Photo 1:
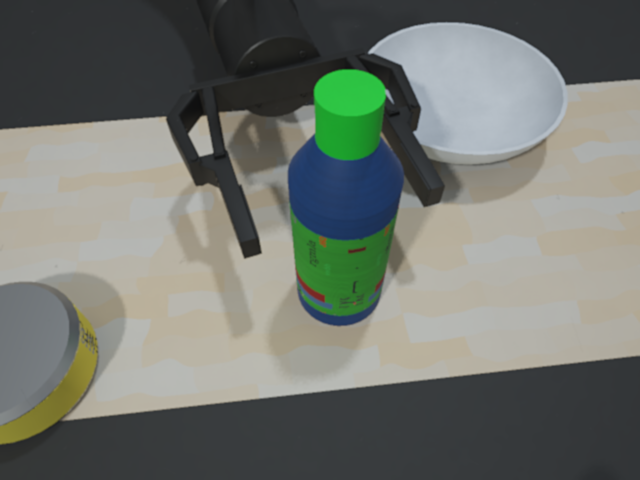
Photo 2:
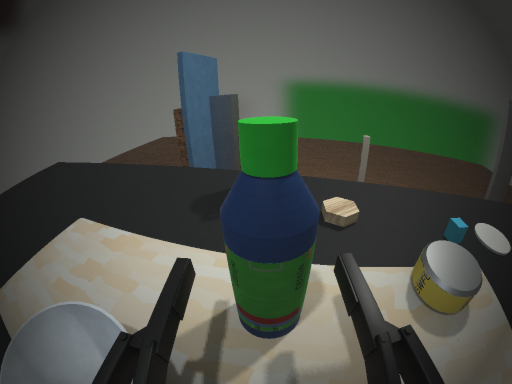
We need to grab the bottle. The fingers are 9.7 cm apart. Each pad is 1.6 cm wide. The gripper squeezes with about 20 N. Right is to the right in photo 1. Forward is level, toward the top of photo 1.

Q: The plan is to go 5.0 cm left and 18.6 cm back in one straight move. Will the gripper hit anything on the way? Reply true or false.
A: true
